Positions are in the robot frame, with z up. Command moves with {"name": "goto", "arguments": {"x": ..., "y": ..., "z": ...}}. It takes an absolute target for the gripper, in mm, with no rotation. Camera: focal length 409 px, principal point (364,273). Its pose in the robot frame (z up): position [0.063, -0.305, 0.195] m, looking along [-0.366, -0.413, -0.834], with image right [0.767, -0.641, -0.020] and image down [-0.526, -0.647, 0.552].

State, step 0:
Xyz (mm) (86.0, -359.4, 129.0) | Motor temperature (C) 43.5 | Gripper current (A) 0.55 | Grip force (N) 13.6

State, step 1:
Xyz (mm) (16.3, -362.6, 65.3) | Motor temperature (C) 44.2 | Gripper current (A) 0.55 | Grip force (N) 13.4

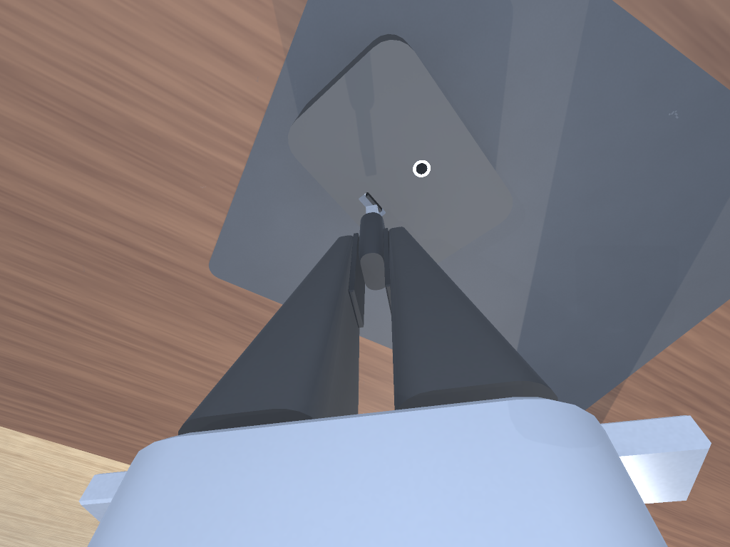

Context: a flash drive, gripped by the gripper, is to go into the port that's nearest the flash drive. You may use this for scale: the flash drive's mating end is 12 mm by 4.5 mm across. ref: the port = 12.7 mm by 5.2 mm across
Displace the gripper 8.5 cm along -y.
{"name": "goto", "arguments": {"x": 16.3, "y": -447.6, "z": 65.3}}
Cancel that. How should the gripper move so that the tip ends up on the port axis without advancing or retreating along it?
{"name": "goto", "arguments": {"x": 16.5, "y": -361.1, "z": 65.3}}
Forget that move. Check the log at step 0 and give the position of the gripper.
(86.0, -359.4, 129.0)
